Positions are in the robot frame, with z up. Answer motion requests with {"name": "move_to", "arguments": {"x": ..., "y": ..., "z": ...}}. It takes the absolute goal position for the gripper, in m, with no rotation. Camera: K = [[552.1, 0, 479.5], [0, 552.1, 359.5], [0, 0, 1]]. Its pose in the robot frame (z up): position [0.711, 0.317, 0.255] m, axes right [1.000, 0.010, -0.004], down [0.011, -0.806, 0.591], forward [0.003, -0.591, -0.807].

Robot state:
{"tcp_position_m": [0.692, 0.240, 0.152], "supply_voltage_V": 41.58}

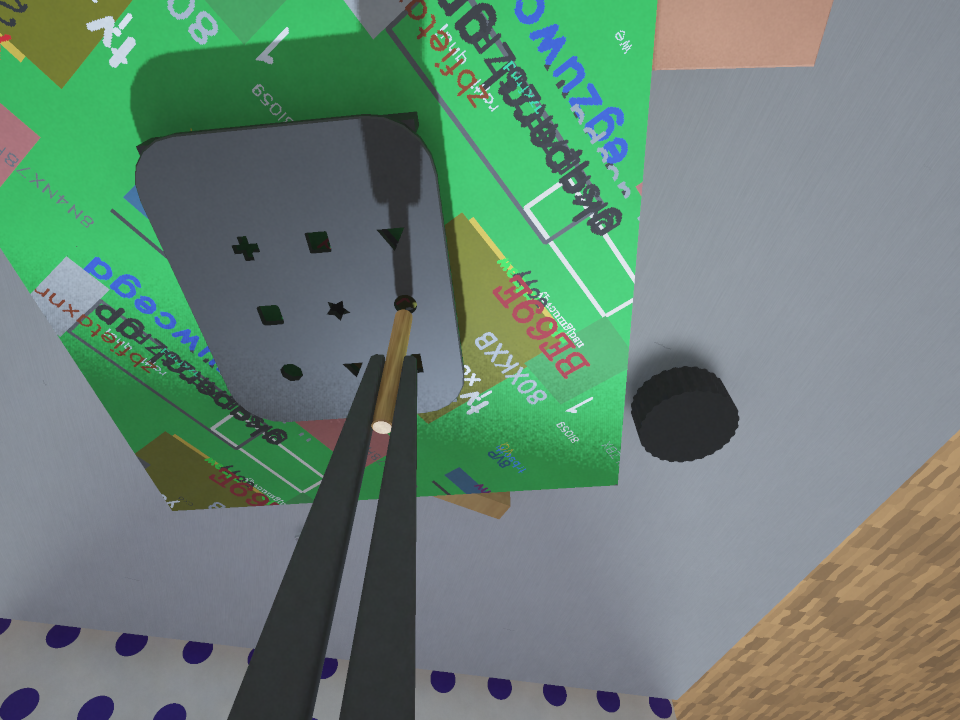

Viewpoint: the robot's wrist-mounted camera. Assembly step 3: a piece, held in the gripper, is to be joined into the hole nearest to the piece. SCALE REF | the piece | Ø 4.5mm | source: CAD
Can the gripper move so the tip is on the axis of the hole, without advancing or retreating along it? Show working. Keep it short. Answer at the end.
Now at [0.692, 0.240, 0.152]
Move by [0.000, 0.001, 0.000]
x: 0.692 + 0.000 = 0.692
y: 0.240 + 0.001 = 0.241
z: 0.152 + 0.000 = 0.152
Answer: {"name": "move_to", "arguments": {"x": 0.692, "y": 0.241, "z": 0.152}}

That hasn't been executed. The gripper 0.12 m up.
{"name": "move_to", "arguments": {"x": 0.692, "y": 0.240, "z": 0.272}}
